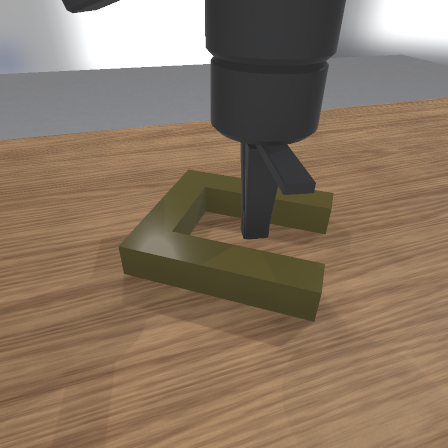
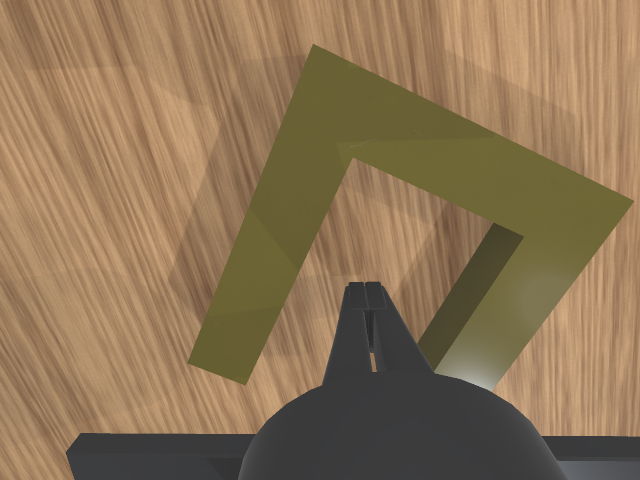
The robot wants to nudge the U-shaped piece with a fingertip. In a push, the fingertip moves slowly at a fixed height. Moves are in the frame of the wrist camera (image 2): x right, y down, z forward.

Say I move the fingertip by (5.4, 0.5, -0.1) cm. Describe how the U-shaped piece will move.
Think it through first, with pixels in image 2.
The push goes from (364, 301) to (503, 313).
In image 2, it goes mostly right.
The center of mass is at (396, 254).
The push's line passes below the center of mass.
Pushing right, below the center of mass, turns it counterclockwise.
Answer: It slides, and turns counterclockwise by about 15° (seen from above).
